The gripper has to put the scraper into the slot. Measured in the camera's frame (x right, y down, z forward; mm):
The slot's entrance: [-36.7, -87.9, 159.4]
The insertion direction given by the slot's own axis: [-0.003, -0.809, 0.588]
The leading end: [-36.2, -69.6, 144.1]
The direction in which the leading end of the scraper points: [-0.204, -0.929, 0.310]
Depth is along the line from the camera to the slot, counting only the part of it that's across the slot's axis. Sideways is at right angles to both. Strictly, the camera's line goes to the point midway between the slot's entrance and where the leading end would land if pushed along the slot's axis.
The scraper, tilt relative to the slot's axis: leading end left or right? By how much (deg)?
left, 18 degrees
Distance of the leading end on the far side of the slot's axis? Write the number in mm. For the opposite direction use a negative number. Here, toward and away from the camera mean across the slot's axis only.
-1.6
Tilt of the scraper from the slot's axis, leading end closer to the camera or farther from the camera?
closer
